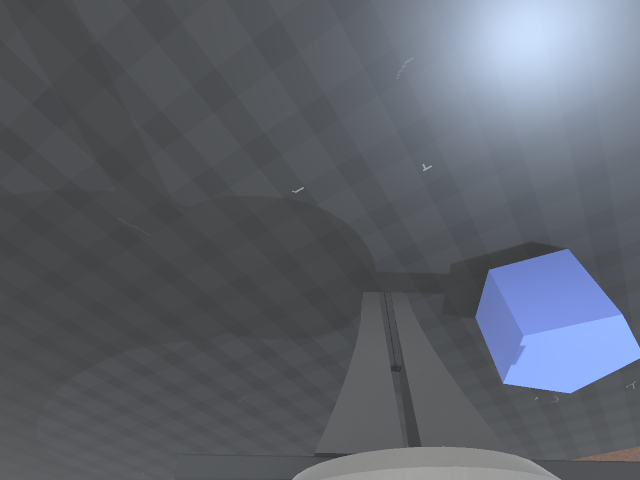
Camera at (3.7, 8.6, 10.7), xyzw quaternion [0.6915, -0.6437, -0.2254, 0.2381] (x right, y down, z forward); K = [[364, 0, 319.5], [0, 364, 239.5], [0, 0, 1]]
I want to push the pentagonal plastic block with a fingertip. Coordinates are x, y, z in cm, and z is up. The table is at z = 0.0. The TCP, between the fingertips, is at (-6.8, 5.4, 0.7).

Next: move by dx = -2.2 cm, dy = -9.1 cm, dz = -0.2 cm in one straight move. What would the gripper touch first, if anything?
The pentagonal plastic block
